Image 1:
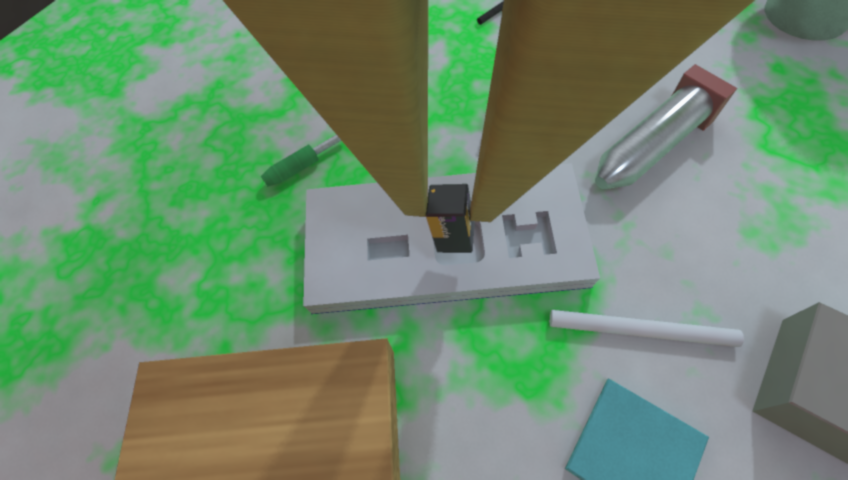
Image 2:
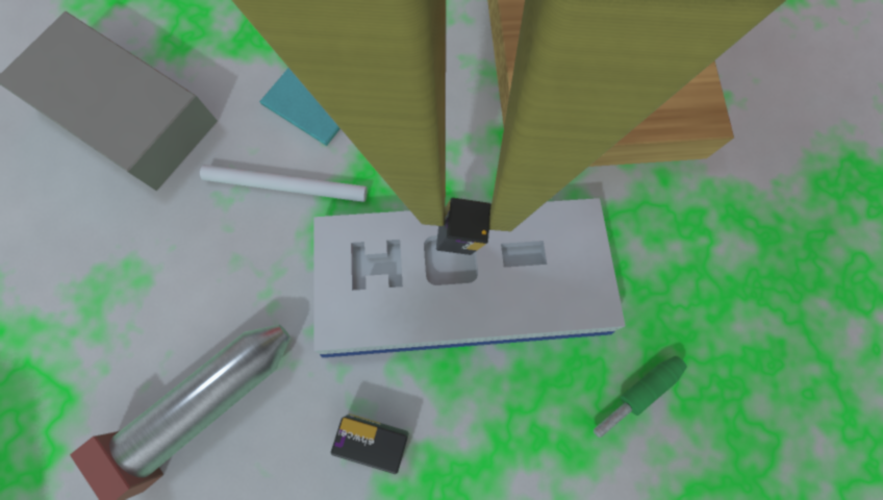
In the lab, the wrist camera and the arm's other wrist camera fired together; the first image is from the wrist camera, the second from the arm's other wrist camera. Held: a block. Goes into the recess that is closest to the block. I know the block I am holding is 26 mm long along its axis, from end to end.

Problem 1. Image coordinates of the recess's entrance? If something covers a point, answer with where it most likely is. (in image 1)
x=458, y=240
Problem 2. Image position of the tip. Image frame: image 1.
x=455, y=238
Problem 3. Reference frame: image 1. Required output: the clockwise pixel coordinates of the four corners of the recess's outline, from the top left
x=431, y=220, x=479, y=216, x=486, y=261, x=435, y=266
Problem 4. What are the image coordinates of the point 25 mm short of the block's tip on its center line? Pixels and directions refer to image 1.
x=447, y=200
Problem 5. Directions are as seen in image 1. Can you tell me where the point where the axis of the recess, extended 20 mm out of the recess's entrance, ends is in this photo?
x=459, y=220
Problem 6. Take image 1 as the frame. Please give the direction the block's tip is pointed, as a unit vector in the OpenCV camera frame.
[0.18, 0.53, 0.83]
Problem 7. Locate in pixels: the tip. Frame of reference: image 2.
x=455, y=235
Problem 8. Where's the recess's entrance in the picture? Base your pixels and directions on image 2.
x=450, y=259
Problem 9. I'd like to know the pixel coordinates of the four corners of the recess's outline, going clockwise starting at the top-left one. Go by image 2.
x=422, y=236, x=473, y=232, x=479, y=282, x=426, y=286
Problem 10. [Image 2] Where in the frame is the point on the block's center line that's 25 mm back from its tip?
x=469, y=220
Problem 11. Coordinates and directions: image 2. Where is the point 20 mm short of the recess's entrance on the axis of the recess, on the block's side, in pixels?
x=453, y=243
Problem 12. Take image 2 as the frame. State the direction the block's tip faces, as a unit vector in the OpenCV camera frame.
[-0.15, 0.16, 0.97]
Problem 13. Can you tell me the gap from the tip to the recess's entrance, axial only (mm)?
14 mm
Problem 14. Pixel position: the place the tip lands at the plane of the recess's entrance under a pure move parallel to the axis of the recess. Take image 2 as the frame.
x=453, y=247
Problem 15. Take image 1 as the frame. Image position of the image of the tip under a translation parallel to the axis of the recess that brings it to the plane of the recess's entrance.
x=455, y=251
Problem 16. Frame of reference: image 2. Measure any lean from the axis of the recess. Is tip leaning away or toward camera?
away
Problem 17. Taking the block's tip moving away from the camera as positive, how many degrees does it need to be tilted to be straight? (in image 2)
-7°
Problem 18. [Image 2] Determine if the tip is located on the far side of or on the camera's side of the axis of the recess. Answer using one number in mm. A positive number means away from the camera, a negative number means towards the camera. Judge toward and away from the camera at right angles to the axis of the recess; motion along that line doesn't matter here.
5
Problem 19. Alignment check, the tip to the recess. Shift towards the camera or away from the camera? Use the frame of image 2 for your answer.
Towards
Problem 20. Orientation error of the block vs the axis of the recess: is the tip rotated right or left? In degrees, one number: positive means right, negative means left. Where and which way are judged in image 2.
-8
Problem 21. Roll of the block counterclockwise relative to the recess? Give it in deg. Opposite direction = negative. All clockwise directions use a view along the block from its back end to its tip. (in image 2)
-10
